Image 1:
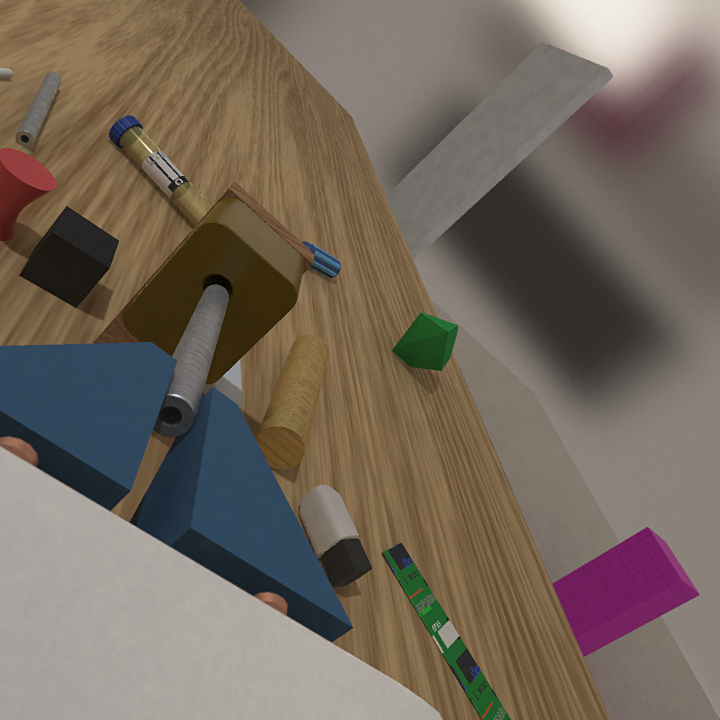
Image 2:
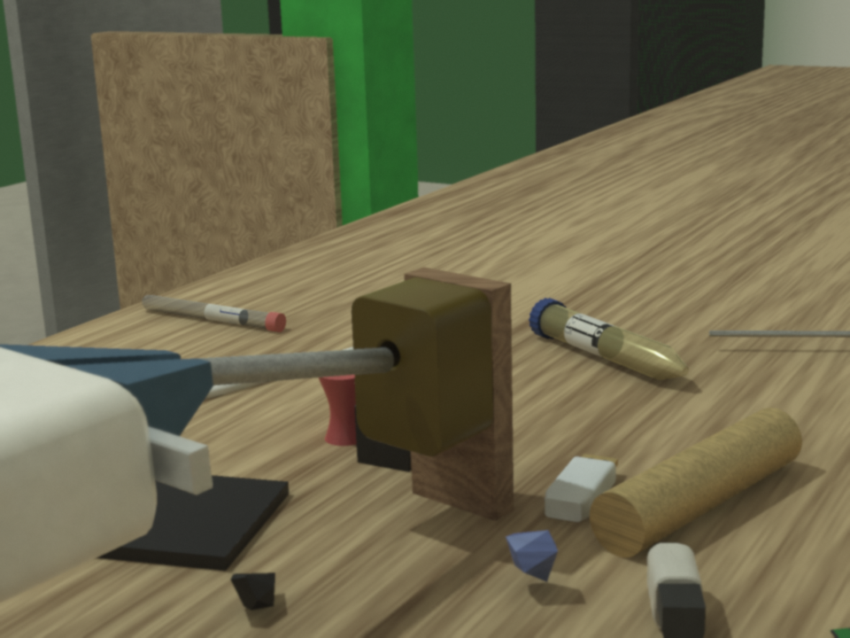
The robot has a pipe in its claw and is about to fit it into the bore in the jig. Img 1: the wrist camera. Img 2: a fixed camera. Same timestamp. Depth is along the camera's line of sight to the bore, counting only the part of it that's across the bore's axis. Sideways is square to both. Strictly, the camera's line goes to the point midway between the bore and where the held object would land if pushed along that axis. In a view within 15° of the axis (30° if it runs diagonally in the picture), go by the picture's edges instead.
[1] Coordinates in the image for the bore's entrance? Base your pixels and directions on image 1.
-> (216, 289)

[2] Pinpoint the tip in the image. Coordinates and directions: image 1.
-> (216, 297)

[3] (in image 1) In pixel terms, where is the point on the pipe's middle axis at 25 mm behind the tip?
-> (208, 315)

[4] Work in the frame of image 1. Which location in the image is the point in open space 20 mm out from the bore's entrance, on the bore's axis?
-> (203, 314)

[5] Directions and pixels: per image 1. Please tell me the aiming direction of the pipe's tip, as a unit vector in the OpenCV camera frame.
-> [-0.14, -0.32, 0.94]

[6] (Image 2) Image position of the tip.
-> (384, 360)

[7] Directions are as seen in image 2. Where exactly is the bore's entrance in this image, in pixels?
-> (388, 354)

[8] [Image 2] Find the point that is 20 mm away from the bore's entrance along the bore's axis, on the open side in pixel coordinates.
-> (349, 370)

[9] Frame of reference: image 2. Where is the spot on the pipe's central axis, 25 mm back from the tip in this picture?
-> (333, 363)

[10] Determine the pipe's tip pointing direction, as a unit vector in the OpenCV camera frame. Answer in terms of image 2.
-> [0.65, -0.02, 0.76]

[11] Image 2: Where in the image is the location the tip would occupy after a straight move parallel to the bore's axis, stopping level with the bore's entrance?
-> (390, 357)

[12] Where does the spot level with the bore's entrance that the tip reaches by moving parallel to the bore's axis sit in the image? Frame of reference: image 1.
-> (218, 293)

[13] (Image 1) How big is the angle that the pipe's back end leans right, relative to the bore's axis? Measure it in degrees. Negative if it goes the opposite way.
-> 1.4

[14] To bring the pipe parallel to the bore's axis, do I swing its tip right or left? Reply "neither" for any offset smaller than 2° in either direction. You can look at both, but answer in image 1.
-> neither

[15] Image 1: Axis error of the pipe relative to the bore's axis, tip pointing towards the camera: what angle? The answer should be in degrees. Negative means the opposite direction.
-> -13.1

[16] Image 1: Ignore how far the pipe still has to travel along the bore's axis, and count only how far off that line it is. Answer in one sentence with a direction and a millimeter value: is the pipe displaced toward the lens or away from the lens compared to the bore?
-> It is displaced 1 mm away from the lens.

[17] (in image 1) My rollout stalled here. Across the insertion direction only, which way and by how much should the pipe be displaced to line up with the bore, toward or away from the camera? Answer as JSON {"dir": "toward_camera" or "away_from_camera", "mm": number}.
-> {"dir": "toward_camera", "mm": 1}

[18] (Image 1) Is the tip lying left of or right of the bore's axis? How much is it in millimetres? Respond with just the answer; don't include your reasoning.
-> 1 mm right

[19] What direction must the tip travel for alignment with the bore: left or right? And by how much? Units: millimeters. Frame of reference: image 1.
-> 1 mm left
